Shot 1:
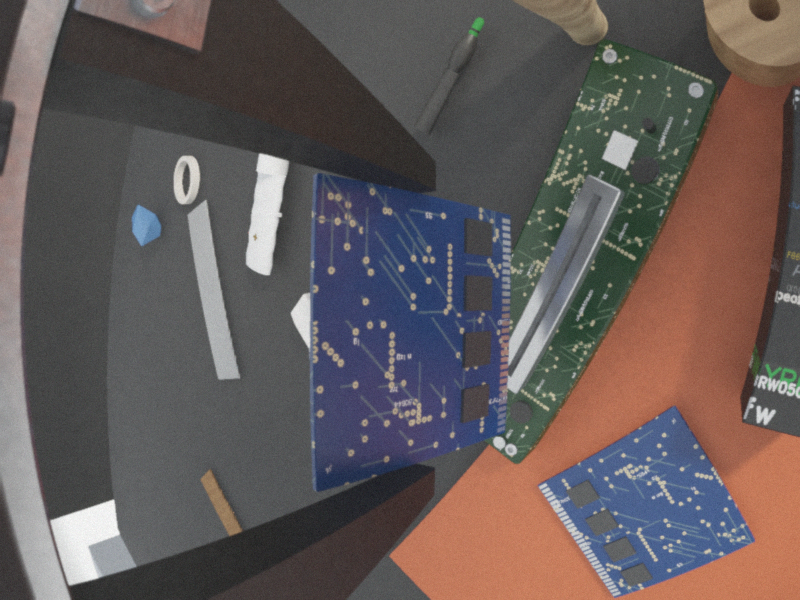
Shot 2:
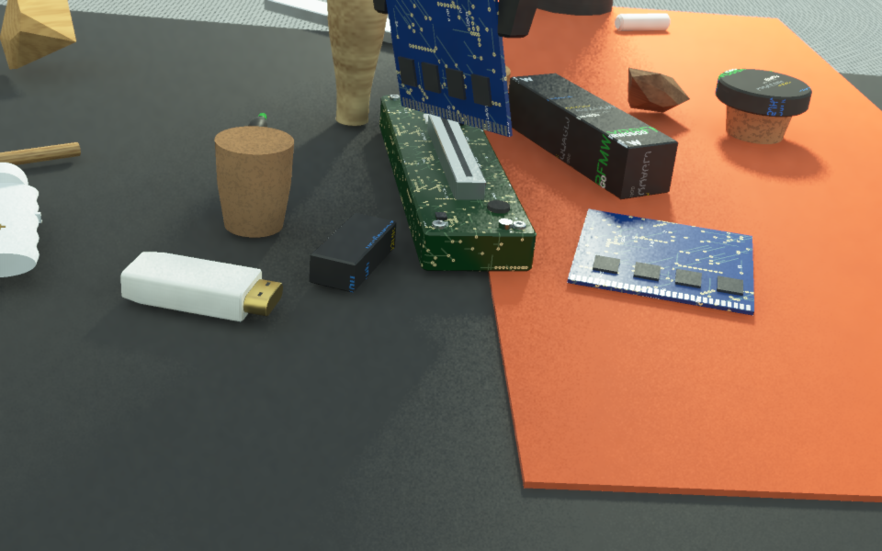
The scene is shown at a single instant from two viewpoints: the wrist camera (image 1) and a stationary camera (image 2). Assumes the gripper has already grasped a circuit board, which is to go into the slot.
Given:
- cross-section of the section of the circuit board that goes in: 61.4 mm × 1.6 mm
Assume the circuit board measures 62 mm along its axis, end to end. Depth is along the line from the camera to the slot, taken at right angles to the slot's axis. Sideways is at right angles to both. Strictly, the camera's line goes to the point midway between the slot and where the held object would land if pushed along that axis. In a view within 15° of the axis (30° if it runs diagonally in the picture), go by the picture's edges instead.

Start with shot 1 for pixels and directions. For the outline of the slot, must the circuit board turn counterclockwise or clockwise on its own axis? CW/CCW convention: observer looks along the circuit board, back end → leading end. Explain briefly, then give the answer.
Across its leading end, its midline runs from (503, 428) to (508, 219)
Matched to the slot, that would run from (464, 405) to (555, 229)
So it's rolled about 31° counterclockwise
Answer: Clockwise
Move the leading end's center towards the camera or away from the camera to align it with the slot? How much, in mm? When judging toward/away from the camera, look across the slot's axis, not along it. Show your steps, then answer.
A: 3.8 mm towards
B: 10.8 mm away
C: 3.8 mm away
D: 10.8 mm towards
Shot 1: leading end at (507, 325), slot at (552, 291)
Shot 2: leading end at (454, 120), slot at (455, 144)
Let g be the gap along the axis, d the offset away from shot 1's camera, and s the offset downward in shot 1
s ≈ 4.3 mm
In shot 1 it looks 14.8 mm out along the axis: 0.36 g + 0.93 d - 0.04 s = 14.8
In shot 2 it looks 8.7 mm out along the axis: 0.94 g - 0.31 d - 0.16 s = 8.7
Solving: g = 13.6 mm, d = 10.8 mm
Answer: D
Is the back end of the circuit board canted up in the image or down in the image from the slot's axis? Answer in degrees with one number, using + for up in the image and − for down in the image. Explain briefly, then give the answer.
Leading end at (507, 325)
50 mm back along its center line: (363, 334)
If it were straight, that would be at (391, 372)
The difference has a component of 46.1 px up in the image
At about 5.12 px/mm, that's 46.1 / 5.12 = 9.0 mm
Its back end leans asin(9.0 / 50) = 10° that way, so its leading end points down in the image
Answer: 10
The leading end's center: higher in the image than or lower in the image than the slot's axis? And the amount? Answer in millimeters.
Lower, 4.3 mm
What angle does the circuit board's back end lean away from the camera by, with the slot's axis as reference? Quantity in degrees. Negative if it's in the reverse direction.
6
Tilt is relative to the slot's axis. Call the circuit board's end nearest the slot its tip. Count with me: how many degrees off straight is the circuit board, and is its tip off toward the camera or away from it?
6 degrees, toward the camera.
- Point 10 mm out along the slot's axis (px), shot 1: (539, 296)
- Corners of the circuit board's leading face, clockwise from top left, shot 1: (506, 219), (510, 218), (505, 428), (501, 427)
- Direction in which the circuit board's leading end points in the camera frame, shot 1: [0.75, 0.01, 0.67]
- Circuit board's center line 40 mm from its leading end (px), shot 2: (440, 11)
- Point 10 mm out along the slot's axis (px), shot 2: (457, 119)
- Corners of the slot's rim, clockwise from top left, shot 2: (439, 116), (446, 116), (473, 176), (466, 176)
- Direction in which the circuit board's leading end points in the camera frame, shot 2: [0.12, 0.89, 0.45]
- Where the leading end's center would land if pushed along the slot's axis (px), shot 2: (451, 155)
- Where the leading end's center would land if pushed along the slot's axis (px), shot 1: (526, 317)
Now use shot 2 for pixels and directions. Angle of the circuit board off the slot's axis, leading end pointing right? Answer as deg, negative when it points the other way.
12
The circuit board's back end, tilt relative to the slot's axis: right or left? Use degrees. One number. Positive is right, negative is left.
-12
